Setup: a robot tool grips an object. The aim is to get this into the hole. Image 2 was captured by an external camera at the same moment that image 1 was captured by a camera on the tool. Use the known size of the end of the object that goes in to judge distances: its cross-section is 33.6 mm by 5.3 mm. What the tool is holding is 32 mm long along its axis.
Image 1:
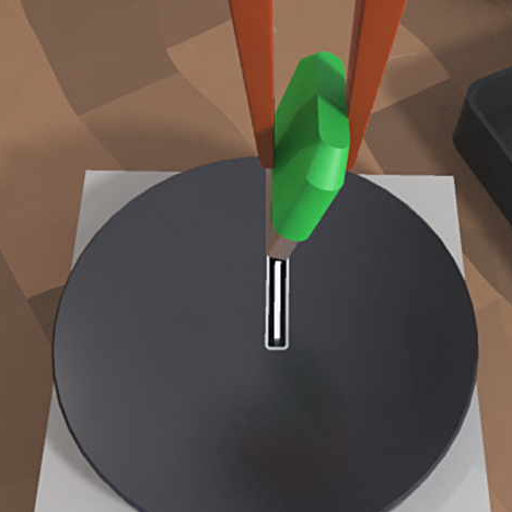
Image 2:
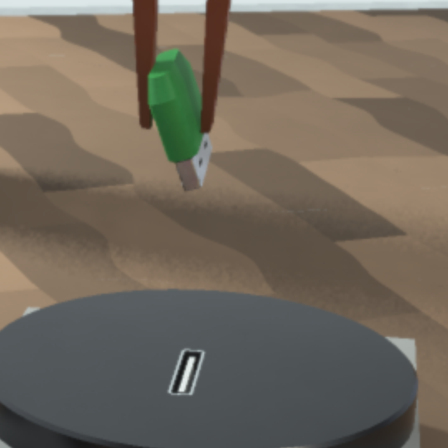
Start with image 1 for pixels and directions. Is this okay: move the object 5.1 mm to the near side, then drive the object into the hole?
Not yet. That move goes the wrong way. Tilt the object's top 20° left and 5° to the near side, pivoting on its bottom. Shift the object 5.1 mm to the far side. Then guide it straight in.
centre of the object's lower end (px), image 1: [276, 199]
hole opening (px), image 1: [277, 297]
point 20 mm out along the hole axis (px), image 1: [277, 266]
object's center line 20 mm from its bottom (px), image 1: [308, 141]
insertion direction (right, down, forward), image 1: [-0.03, 0.41, 0.91]
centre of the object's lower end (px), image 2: [198, 169]
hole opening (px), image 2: [186, 371]
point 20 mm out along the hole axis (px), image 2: [190, 307]
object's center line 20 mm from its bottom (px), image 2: [177, 104]
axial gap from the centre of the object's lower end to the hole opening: 60.4 mm
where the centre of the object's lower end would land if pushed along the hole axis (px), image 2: [189, 365]
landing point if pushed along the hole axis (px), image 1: [277, 312]
